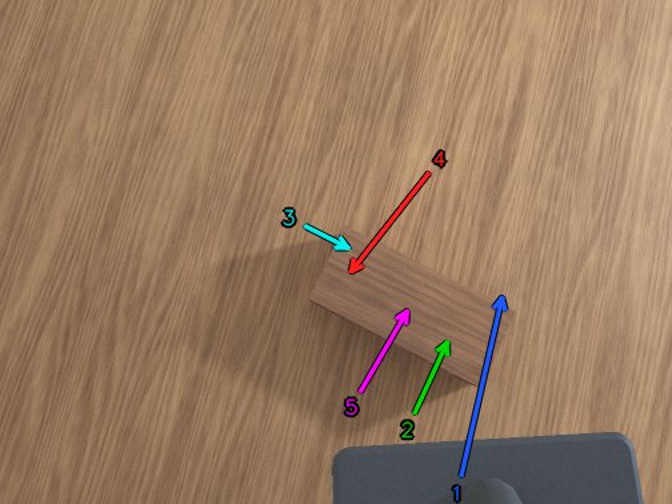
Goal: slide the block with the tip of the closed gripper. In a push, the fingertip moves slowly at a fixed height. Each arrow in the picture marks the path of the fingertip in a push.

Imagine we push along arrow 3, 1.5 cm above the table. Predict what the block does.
It slides along with almost no turn.
